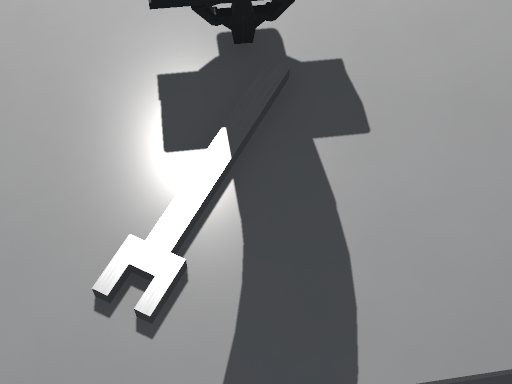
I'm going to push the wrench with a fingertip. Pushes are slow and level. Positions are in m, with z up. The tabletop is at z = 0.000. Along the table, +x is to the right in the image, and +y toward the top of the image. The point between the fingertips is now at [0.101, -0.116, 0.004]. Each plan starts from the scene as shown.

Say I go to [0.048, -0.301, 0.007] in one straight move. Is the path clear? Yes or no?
No

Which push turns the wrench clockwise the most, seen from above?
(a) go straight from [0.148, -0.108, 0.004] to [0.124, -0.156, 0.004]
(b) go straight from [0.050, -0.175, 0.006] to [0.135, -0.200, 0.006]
(b)

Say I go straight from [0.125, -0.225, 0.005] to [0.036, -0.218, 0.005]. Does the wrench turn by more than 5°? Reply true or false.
true

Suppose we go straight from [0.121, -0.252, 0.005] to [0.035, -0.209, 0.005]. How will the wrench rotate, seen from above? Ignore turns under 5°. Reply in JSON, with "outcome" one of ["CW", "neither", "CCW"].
{"outcome": "CCW"}

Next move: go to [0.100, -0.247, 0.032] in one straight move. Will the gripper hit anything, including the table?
No

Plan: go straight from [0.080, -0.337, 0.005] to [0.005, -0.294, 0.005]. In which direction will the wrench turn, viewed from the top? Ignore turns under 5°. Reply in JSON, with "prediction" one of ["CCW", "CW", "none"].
{"prediction": "CW"}

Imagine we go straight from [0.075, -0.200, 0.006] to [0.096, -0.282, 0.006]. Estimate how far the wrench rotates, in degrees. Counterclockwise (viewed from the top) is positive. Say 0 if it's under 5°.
-28

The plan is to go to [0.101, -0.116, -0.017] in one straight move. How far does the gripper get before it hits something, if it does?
About 0.004 m

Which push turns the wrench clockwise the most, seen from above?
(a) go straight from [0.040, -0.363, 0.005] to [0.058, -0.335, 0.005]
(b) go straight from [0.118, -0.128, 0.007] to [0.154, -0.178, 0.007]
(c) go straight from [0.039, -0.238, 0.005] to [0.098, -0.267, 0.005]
(b)

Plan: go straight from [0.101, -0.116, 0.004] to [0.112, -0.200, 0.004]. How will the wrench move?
It slides, and turns clockwise by about 15° (seen from above).
